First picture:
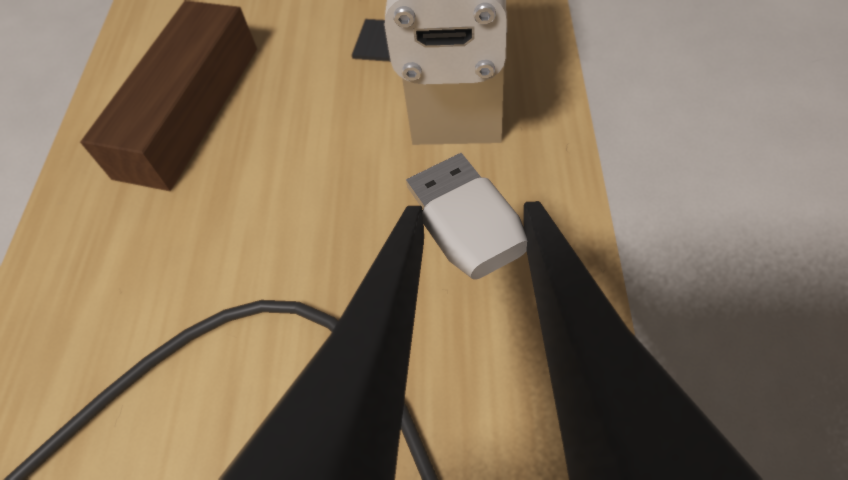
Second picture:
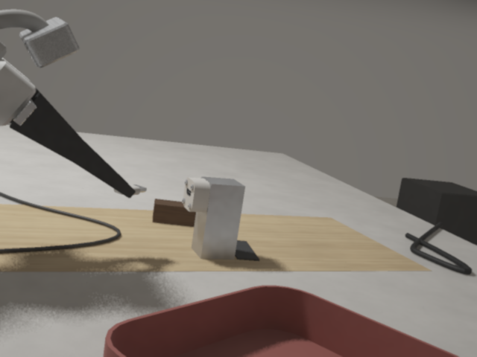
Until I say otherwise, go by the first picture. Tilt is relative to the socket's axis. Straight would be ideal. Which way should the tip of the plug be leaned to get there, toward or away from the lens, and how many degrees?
Toward the lens, 4°
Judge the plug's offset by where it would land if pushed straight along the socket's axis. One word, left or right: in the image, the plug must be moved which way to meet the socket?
right
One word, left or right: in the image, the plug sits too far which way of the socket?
left
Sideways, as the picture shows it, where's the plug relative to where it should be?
Too far left
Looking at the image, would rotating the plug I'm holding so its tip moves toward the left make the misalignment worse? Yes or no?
Yes
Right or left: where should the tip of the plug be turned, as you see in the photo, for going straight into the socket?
right
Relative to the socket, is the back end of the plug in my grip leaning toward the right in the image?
Yes
